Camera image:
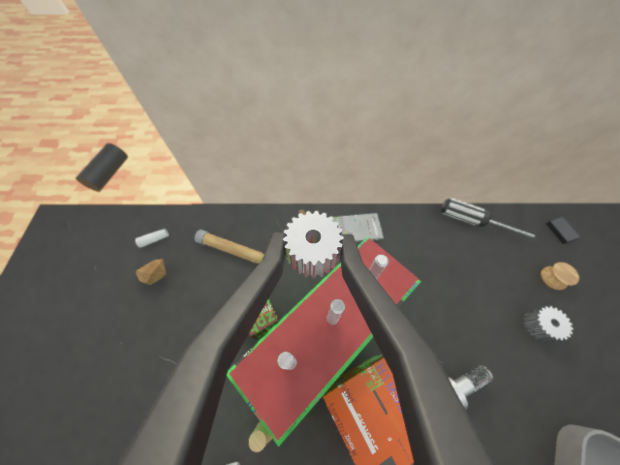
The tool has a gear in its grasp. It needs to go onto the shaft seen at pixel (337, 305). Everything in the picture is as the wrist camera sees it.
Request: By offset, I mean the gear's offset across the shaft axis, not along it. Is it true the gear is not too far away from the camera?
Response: No

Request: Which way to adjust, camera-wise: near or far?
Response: Near.

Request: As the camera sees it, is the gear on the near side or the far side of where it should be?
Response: the far side

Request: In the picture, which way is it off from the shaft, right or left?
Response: left

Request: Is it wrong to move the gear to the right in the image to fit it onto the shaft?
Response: No
